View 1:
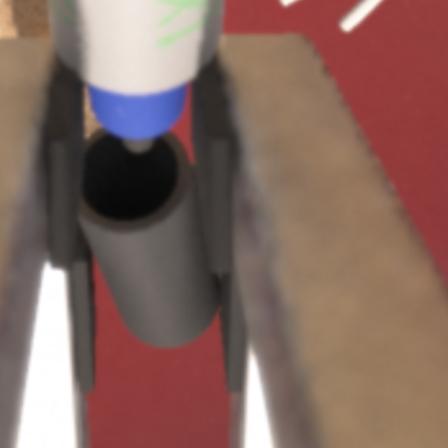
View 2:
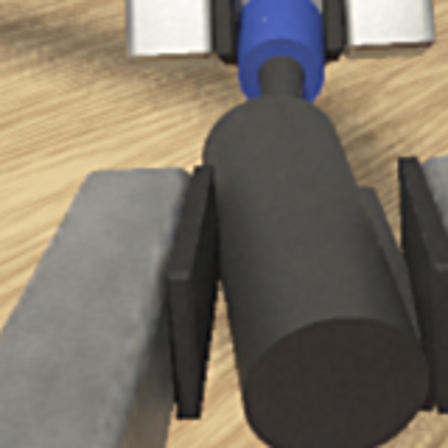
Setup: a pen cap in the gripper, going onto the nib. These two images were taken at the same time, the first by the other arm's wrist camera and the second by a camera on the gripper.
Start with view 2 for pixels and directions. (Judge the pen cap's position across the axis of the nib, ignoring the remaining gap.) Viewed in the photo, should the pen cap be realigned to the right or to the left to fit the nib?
Right
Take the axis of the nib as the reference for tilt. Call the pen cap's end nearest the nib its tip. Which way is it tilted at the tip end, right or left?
left
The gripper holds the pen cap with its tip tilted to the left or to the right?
The tip is tilted to the left.
